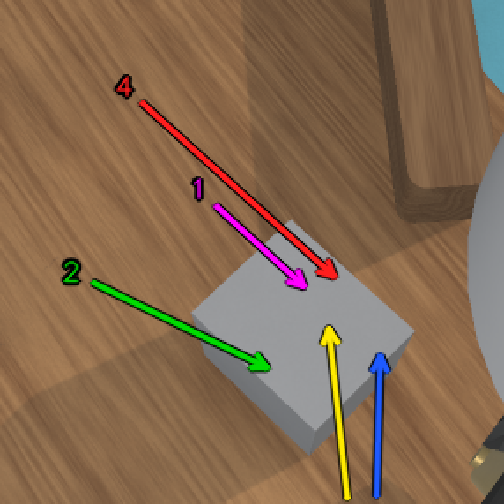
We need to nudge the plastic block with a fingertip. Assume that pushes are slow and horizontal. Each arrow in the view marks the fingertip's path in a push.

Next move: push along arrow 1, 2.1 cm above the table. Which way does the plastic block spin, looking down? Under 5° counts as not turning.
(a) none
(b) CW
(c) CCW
b
